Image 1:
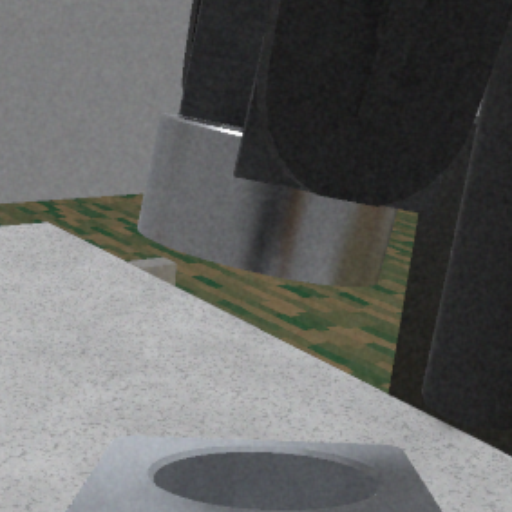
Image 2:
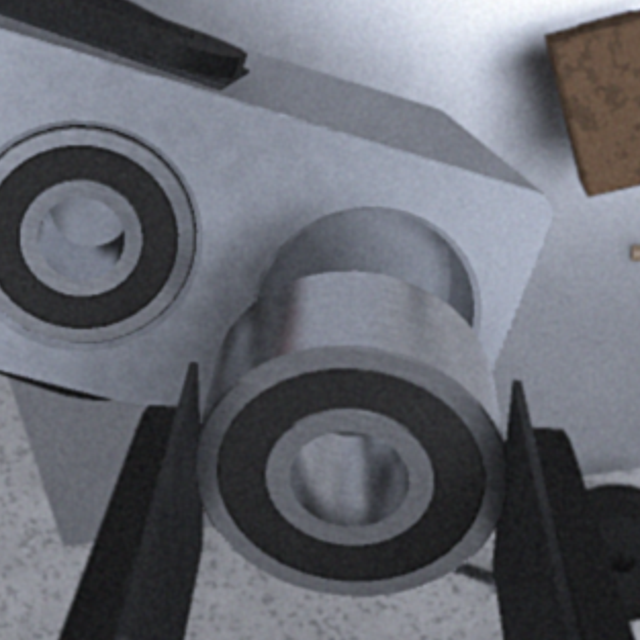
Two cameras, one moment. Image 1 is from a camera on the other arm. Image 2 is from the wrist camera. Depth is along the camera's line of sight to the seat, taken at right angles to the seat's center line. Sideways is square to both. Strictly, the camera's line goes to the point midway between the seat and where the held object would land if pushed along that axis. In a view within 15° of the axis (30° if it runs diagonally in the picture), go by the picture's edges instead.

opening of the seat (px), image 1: [264, 473]
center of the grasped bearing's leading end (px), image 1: [257, 252]
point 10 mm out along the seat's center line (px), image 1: [266, 402]
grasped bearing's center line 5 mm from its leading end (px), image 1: [266, 212]
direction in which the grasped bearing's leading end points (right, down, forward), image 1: [-0.20, 0.94, 0.28]
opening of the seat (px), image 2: [366, 318]
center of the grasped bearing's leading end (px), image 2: [351, 393]
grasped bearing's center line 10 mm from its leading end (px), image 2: [349, 453]
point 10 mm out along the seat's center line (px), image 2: [379, 348]
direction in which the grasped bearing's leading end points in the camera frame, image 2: [0.10, -0.40, 0.91]
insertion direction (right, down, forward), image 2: [-0.06, -0.25, 0.97]
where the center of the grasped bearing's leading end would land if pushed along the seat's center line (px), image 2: [316, 291]
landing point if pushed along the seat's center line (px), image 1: [250, 489]

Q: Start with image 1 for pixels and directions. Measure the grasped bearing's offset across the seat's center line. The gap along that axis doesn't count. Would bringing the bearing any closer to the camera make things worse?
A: Yes

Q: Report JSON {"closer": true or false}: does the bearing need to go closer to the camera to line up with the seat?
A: {"closer": false}

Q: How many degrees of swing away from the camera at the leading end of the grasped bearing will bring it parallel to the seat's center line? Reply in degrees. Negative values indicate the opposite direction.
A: -6.3

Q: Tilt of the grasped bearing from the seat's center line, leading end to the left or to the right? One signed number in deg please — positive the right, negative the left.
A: -11.7
